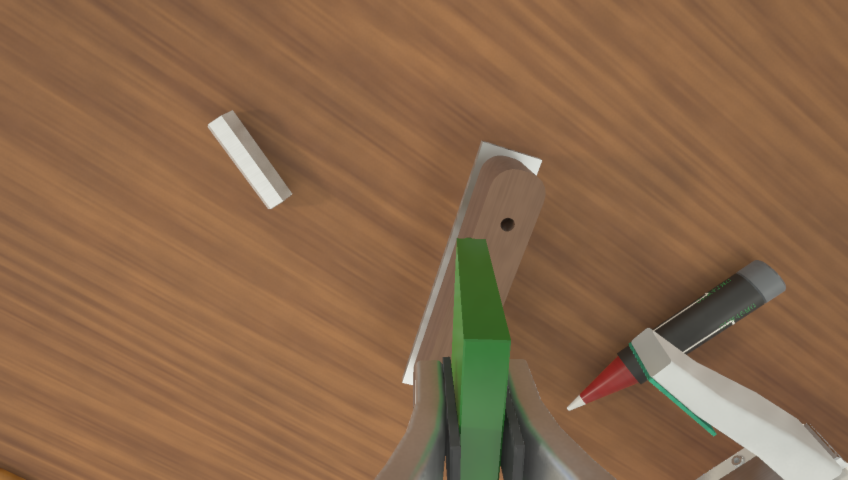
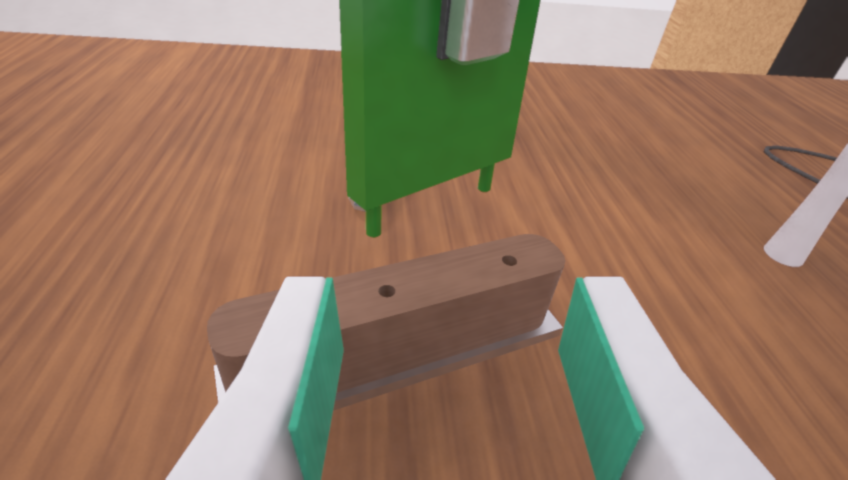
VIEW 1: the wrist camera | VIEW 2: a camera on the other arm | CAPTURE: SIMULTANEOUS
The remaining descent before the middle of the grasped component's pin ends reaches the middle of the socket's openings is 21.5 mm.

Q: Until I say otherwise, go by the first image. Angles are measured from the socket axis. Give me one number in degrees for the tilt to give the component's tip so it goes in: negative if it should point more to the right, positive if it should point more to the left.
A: +3°

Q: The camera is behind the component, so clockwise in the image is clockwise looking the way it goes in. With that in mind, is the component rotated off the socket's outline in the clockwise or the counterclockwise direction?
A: It's rotated off in the counterclockwise direction.

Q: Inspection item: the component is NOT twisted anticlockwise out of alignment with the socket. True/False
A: False

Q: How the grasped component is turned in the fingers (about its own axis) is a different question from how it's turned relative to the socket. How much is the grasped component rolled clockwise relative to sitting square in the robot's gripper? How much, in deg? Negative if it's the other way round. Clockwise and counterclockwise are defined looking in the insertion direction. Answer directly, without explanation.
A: 1

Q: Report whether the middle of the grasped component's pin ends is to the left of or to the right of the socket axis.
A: left

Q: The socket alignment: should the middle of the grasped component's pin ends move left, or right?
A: right

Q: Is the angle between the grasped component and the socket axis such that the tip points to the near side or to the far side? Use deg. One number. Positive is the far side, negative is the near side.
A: 2

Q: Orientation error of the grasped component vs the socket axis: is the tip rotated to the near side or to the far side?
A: far side
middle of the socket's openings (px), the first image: (487, 277)
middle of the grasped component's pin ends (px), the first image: (465, 303)
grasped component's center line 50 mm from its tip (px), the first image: (472, 381)
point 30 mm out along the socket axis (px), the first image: (499, 310)
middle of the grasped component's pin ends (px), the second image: (433, 210)
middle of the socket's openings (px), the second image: (451, 274)
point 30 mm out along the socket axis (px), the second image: (463, 204)
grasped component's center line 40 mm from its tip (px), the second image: (443, 91)
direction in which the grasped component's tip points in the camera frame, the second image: [-0.06, 0.80, 0.59]
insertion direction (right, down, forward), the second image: [-0.08, 0.77, 0.63]
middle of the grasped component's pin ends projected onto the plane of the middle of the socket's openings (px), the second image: (427, 258)
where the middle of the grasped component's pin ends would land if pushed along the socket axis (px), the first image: (460, 280)

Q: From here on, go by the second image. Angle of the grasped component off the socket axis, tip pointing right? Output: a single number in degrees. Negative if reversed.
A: 2

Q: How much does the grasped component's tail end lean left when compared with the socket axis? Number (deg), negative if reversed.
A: 2

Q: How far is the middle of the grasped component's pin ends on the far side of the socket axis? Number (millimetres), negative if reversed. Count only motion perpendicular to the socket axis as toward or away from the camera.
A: 6.7

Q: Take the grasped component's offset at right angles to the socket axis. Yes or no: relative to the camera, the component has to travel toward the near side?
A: Yes

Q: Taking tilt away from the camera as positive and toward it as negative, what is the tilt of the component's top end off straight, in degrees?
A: +3°

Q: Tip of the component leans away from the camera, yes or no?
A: No
